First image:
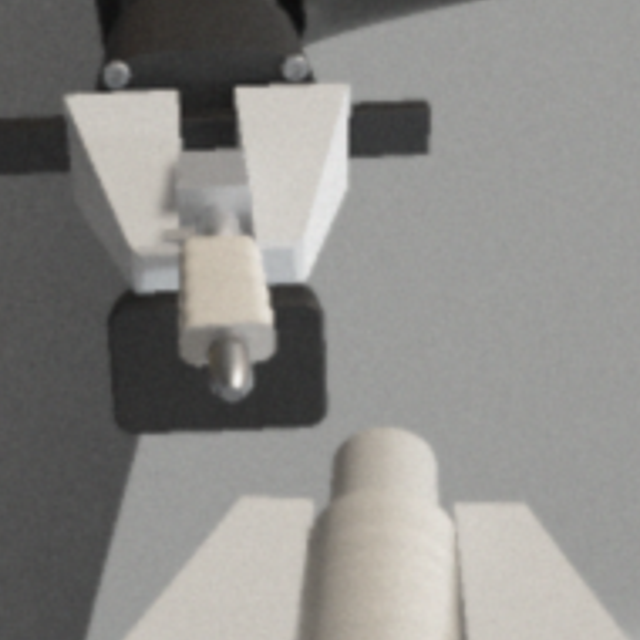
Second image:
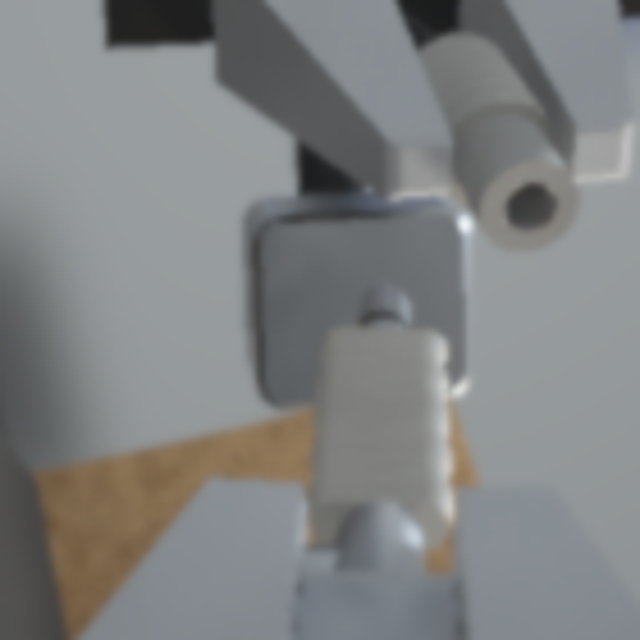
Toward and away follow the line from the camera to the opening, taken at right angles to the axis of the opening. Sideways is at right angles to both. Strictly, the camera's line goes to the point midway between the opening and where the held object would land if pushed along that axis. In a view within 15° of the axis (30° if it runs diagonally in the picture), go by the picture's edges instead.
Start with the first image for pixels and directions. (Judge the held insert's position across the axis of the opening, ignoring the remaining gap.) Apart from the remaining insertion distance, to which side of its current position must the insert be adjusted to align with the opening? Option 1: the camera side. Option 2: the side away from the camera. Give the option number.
2
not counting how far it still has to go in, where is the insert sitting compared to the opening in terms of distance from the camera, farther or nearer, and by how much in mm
nearer, 2.1 mm
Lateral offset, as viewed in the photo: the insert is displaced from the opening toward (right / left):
Left
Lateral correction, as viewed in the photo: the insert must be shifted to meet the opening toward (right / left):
Right
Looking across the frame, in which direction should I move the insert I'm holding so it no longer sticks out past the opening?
To the right.
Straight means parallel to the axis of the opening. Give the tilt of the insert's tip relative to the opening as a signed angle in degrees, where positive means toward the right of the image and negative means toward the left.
+12°
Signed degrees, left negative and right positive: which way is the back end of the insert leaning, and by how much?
-12°
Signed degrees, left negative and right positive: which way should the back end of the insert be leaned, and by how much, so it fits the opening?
+12°
